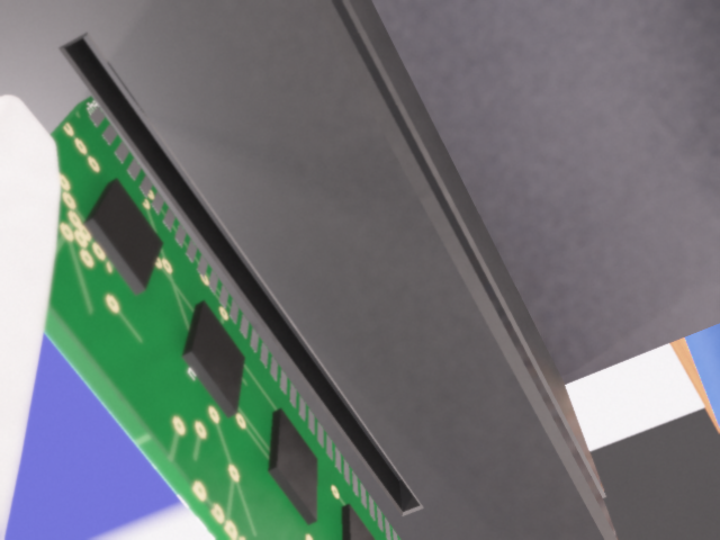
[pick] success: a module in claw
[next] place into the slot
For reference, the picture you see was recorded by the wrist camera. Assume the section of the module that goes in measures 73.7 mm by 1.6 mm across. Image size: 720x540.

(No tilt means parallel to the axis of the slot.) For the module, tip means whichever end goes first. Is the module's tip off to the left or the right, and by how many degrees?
The right, 2°

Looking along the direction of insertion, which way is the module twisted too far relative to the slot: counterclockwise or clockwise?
counterclockwise

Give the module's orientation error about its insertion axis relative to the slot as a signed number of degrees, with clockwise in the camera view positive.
-2°

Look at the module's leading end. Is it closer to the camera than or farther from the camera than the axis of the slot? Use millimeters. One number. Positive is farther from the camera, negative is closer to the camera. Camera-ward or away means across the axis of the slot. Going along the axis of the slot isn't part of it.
4.0

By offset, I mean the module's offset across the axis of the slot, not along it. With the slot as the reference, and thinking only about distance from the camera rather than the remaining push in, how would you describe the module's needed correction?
Closer to the camera

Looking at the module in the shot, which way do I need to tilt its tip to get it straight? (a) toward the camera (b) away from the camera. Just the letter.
a

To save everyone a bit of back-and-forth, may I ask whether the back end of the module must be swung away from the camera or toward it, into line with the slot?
Away
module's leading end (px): [283, 381]
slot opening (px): [275, 321]
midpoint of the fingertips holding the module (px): [278, 485]
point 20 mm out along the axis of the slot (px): [273, 448]
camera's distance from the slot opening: 10.6 cm
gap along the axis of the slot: 5.8 mm
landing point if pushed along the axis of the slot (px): [283, 348]
